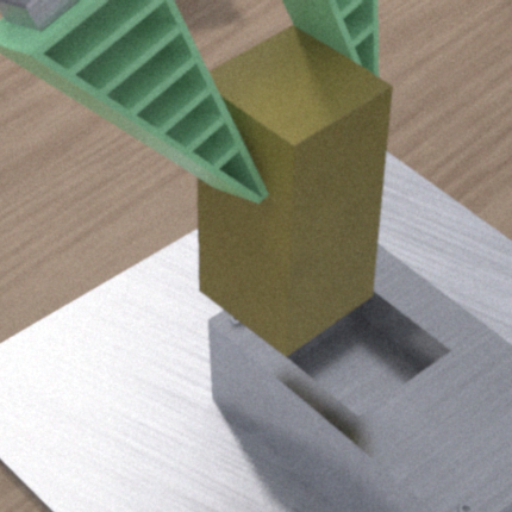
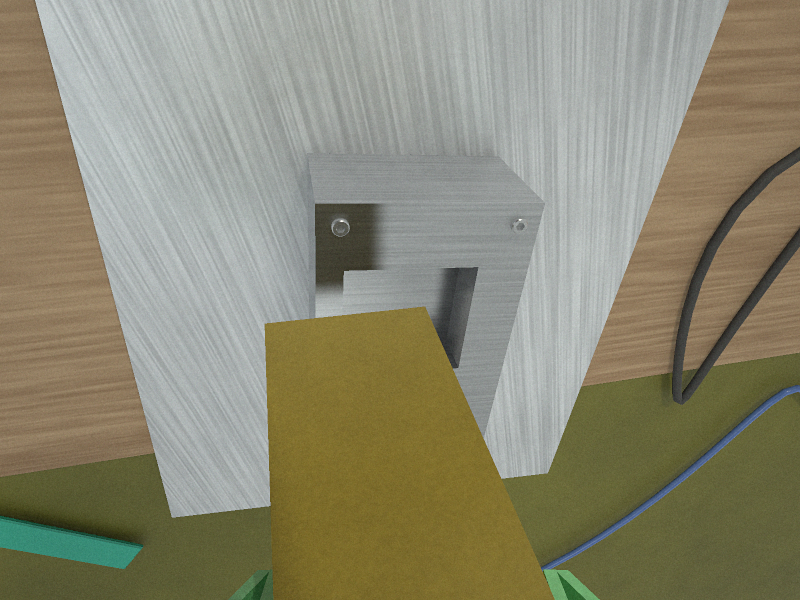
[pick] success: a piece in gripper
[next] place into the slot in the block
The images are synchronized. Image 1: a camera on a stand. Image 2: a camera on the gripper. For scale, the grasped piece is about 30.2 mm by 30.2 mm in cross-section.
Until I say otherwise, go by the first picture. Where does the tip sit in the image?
(286,293)
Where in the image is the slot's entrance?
(360,347)
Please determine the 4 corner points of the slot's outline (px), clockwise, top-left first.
(269,343), (363,282), (451,350), (357,416)
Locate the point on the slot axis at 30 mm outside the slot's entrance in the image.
(364,264)
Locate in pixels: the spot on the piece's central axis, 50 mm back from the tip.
(292,135)
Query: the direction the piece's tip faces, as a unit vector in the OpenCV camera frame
[-0.08, 0.68, 0.73]
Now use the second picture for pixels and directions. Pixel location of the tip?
(348,373)
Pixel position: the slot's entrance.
(406,324)
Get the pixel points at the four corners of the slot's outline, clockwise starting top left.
(343,270), (478,267), (458,368), (340,376)
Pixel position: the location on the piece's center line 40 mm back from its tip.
(389,563)
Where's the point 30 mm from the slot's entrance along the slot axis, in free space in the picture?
(435,408)
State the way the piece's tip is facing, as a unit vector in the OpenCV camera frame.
[-0.22, -0.58, 0.79]
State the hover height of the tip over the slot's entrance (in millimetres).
26.0 mm
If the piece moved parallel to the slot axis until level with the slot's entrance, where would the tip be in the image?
(336,300)
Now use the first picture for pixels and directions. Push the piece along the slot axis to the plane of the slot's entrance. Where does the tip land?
(286,364)
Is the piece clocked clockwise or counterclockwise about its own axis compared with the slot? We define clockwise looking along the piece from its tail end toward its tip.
Counterclockwise
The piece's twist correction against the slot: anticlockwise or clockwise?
The twist correction is clockwise.
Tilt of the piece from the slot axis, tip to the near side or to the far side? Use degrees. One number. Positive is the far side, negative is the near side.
-1
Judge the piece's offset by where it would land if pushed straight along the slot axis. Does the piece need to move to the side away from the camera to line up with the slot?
Yes
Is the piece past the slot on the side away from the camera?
No
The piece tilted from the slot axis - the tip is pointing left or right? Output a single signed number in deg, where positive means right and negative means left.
-2
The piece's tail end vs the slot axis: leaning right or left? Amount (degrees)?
Right, 2°
